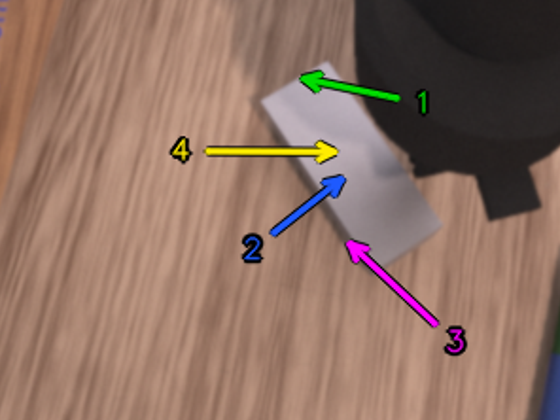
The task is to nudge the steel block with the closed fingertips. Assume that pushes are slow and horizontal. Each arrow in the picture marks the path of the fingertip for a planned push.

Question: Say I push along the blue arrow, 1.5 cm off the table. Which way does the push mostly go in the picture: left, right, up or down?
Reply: right

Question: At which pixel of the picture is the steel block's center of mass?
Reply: (350, 171)

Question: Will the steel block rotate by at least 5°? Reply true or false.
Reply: false
